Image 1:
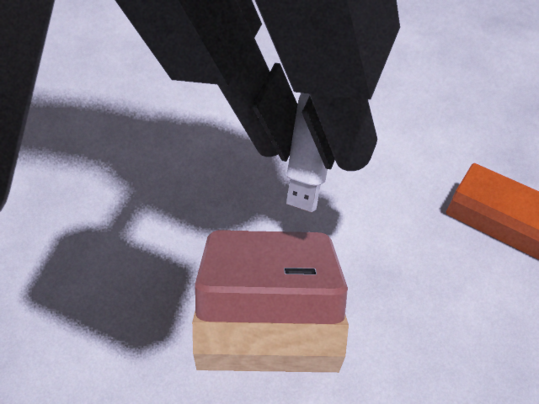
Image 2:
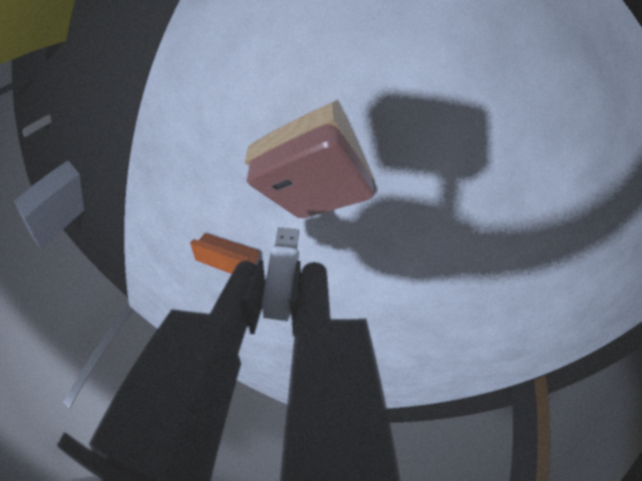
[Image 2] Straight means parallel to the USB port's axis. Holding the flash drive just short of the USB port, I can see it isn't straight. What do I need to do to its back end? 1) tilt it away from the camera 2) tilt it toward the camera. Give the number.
2
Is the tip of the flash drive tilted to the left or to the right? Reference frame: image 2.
The tip is tilted to the right.
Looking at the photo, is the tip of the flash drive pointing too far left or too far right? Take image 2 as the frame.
It's pointing too far right.
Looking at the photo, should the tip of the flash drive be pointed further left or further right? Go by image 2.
It should be pointed further left.
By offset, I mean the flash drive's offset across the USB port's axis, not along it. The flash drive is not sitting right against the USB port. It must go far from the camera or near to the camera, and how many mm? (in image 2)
Near to the camera, by 5.8 mm.
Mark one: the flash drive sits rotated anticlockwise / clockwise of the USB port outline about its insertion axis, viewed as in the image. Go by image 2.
clockwise
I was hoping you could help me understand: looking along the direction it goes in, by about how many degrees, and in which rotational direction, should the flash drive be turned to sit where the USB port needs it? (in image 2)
32° counterclockwise
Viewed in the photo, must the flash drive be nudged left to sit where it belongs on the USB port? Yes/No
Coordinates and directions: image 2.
Yes
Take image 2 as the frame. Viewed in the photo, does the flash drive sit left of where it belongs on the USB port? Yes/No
No
